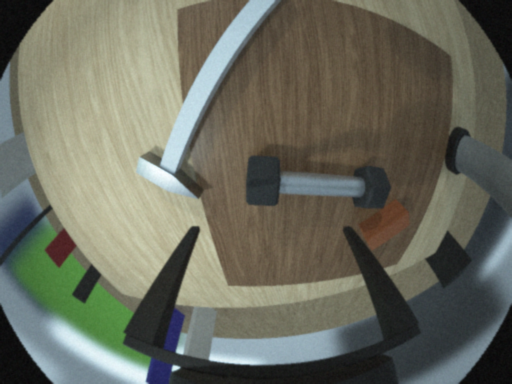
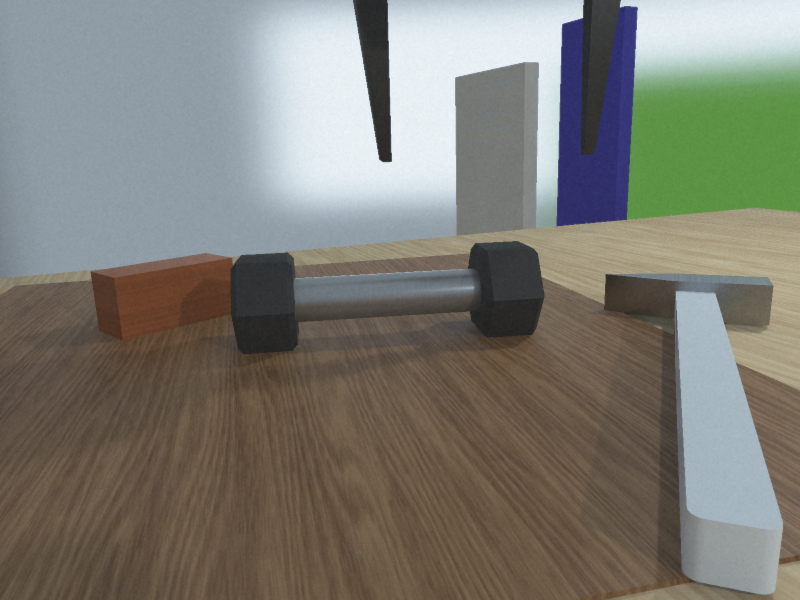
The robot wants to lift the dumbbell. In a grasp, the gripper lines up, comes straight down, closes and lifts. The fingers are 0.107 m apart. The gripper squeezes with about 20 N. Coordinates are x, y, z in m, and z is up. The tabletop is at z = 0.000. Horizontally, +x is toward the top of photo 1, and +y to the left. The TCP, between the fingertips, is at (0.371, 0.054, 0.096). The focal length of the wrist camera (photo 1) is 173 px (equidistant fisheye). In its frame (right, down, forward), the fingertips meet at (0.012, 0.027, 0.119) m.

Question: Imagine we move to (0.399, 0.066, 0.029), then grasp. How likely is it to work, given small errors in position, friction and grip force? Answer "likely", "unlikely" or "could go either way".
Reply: could go either way
